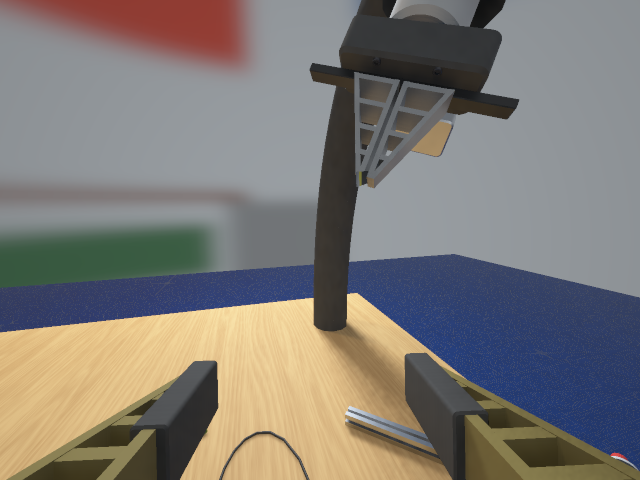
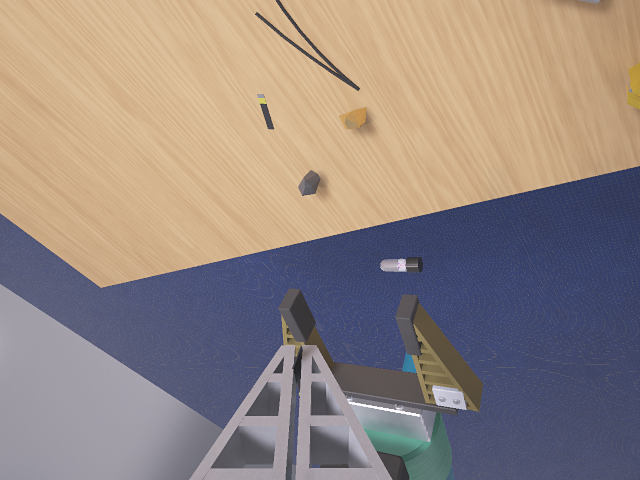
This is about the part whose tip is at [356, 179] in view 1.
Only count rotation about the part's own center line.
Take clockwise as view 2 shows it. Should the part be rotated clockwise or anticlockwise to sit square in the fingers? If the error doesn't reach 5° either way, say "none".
Anticlockwise
